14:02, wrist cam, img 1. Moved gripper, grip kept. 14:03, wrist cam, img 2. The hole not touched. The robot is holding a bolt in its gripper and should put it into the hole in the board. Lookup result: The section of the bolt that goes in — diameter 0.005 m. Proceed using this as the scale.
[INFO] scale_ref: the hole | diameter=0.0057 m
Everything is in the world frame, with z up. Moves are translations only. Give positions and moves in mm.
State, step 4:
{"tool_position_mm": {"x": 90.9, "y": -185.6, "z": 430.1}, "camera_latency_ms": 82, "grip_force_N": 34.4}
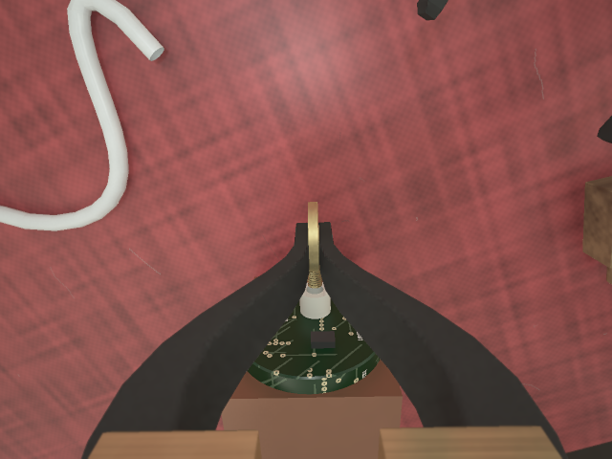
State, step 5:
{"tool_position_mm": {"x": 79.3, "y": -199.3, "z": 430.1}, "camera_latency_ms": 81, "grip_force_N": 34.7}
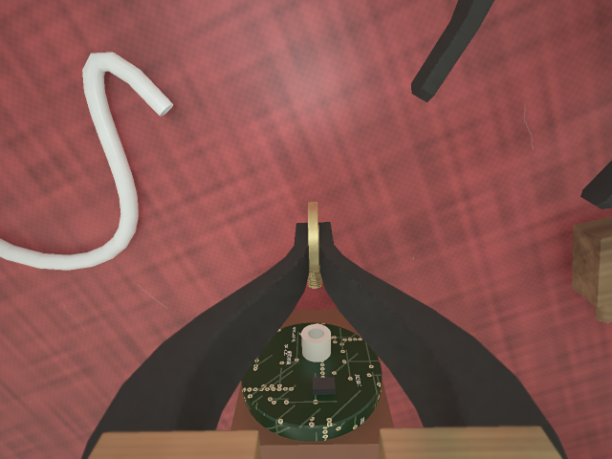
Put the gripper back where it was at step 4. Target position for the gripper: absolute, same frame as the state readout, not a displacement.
{"x": 90.9, "y": -185.6, "z": 430.1}
